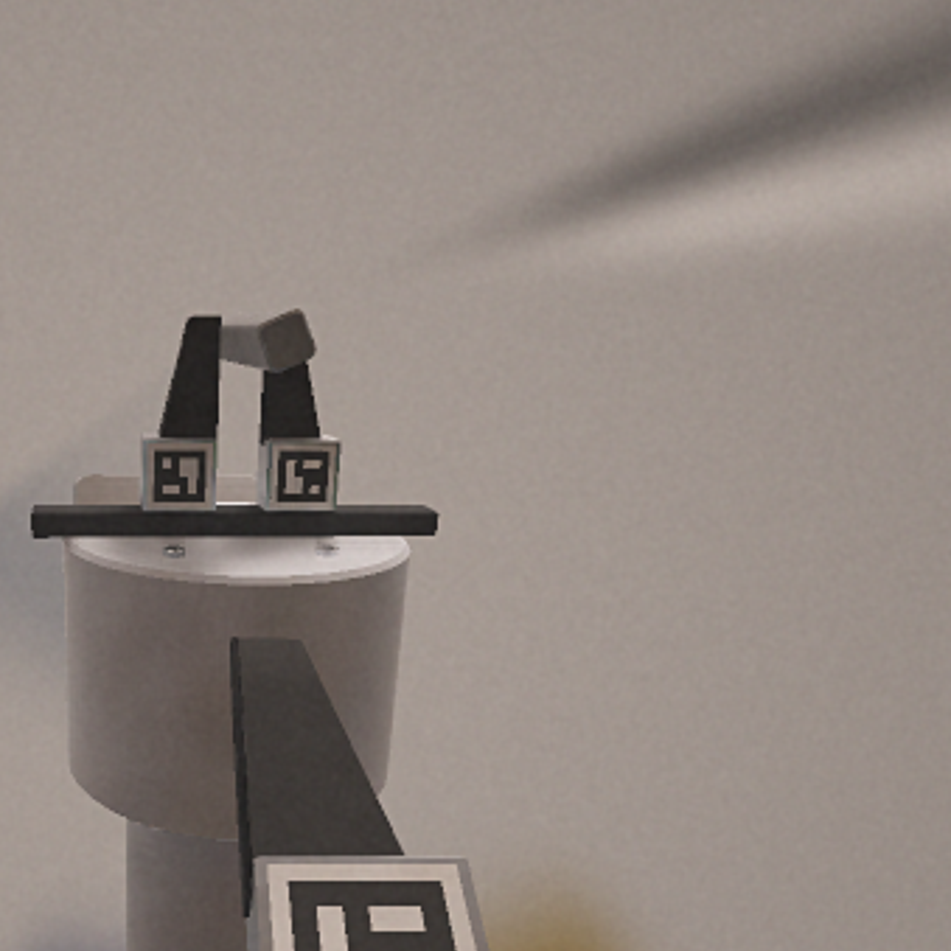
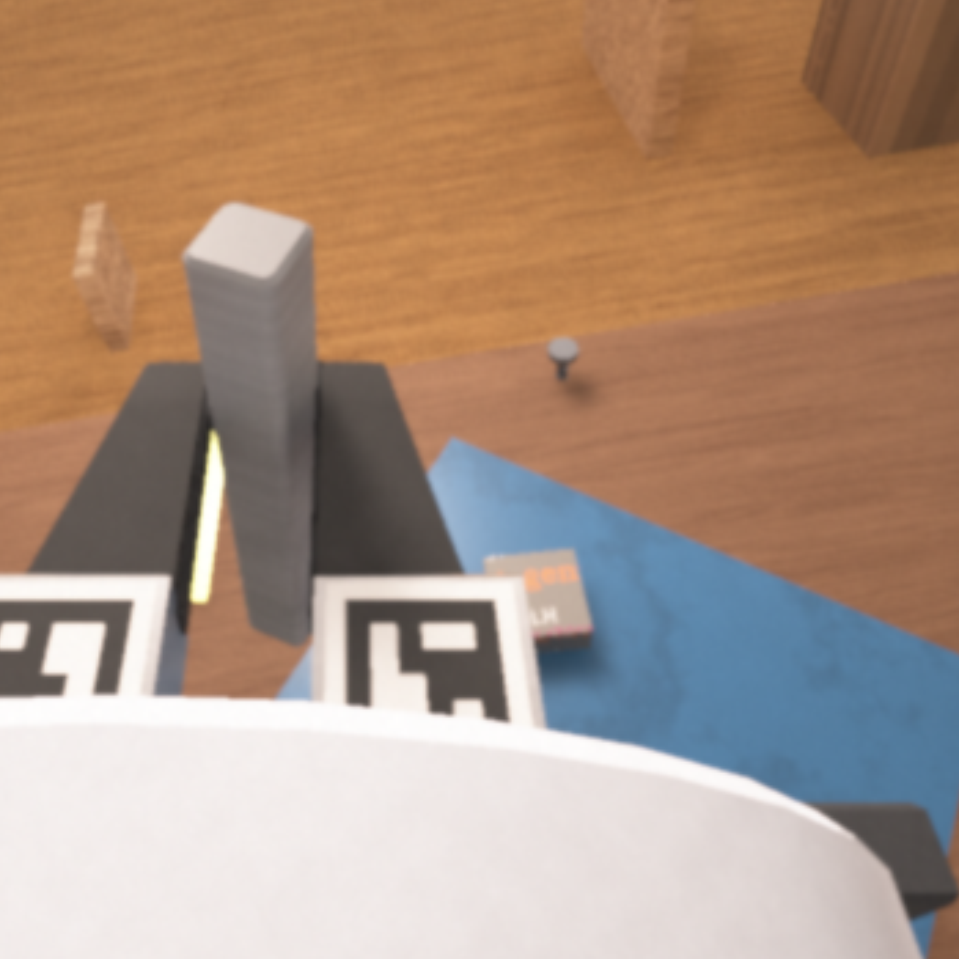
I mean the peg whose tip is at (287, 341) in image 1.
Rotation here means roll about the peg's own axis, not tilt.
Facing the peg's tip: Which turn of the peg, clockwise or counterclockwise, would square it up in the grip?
Clockwise
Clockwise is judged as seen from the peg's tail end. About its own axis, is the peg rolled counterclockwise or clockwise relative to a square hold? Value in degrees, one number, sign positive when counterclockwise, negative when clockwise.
-23
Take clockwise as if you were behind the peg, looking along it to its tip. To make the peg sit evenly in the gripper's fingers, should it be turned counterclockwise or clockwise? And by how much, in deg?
Counterclockwise, 23°
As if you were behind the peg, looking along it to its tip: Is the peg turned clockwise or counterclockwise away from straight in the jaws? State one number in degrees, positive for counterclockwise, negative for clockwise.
-23
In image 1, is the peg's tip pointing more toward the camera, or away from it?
Toward
